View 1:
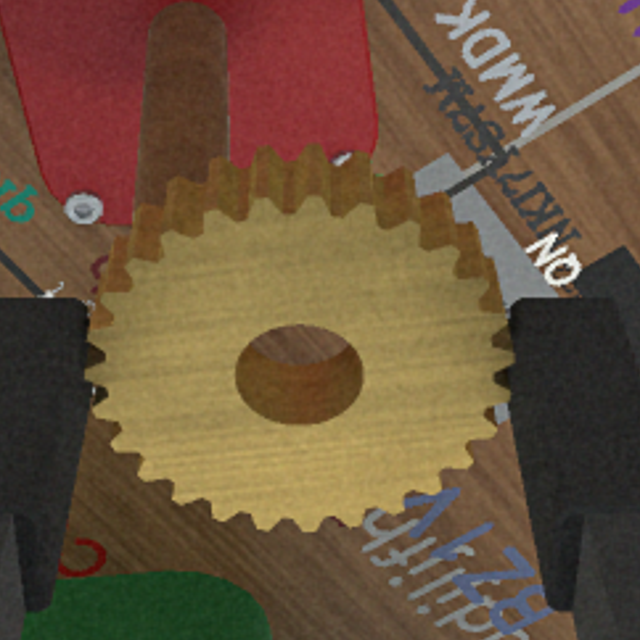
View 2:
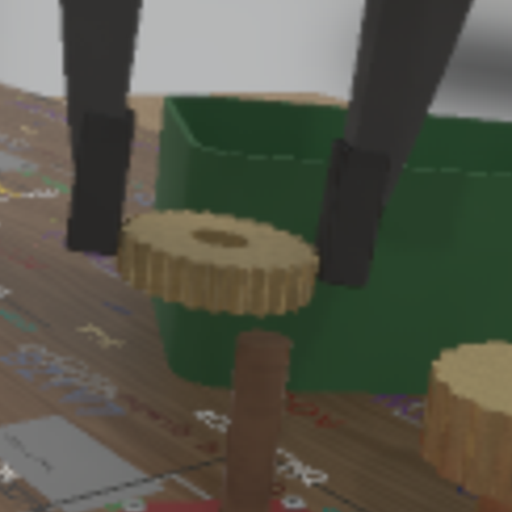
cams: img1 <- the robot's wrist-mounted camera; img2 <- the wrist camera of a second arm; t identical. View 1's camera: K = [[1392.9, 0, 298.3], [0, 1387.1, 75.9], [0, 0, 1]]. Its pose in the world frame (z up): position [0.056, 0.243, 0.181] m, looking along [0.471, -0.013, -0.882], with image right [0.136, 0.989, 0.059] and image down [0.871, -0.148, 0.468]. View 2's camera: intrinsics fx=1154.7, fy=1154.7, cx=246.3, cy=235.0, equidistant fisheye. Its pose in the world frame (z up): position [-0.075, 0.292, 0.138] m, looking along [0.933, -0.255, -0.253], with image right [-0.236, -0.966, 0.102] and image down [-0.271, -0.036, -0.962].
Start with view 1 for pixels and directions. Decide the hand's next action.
Tilt the held gear's tail end 3° right, pivoting on its leading end. Shift the held gear 12.1 mm left and 1.2 mm away from the camera. Then guide it straight on.
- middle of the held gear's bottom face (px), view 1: (299, 316)
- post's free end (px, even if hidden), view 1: (181, 259)
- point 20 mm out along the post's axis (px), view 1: (178, 381)
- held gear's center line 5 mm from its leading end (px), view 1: (299, 348)
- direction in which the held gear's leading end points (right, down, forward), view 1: [0.00, -0.47, 0.89]
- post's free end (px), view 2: (264, 339)
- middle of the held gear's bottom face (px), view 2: (213, 280)
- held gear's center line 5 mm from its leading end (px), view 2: (216, 257)
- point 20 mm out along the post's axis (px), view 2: (274, 247)
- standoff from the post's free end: 12.5 mm
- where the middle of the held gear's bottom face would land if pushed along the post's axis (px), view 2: (207, 338)
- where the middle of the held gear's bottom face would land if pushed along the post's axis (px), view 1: (292, 245)
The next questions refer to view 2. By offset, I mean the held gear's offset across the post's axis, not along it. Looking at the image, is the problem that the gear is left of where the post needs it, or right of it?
It's left of it.
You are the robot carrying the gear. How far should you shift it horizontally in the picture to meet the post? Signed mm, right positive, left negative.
+11.8 mm
